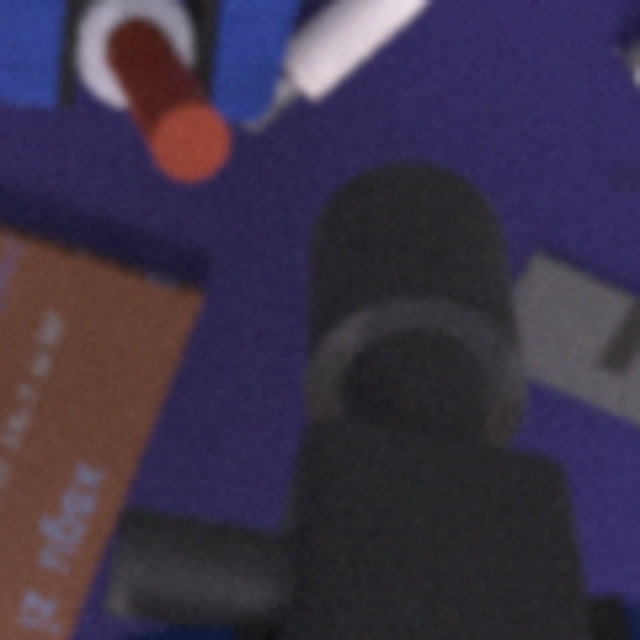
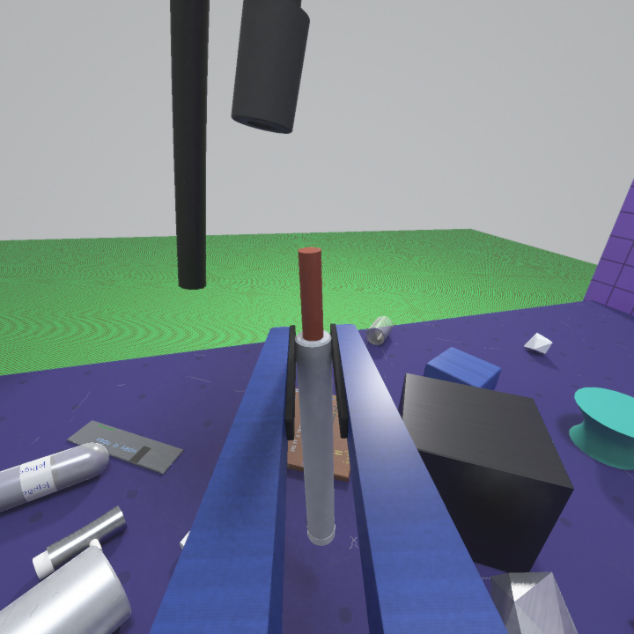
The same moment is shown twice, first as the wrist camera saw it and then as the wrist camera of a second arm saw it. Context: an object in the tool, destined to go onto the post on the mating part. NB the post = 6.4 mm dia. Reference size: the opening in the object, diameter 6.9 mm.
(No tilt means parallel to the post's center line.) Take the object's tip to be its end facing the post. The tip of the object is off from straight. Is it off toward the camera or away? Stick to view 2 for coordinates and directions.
toward
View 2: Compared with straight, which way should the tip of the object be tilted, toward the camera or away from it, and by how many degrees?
Away from the camera, 5°
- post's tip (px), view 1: [191, 143]
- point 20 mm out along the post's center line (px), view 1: [241, 229]
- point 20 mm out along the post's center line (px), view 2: [306, 170]
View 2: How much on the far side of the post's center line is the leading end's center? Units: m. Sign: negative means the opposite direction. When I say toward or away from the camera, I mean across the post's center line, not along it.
-0.0022
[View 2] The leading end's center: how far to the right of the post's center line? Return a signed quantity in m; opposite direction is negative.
-0.0098
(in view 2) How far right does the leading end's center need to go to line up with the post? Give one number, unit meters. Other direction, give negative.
+0.0098
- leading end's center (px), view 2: [262, 125]
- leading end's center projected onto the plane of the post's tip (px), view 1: [309, 120]
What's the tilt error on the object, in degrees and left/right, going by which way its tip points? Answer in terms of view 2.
14° left
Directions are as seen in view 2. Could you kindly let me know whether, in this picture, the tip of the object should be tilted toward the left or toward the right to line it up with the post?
The tip should be tilted toward the right.
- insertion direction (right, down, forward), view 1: [-0.26, -0.50, 0.83]
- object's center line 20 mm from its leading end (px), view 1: [415, 388]
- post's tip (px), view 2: [309, 250]
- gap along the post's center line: 0.0300 m
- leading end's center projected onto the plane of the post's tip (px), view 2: [273, 254]
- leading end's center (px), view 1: [407, 252]
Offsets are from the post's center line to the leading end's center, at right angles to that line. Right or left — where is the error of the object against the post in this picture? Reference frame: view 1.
Right
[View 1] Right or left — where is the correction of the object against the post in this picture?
Left
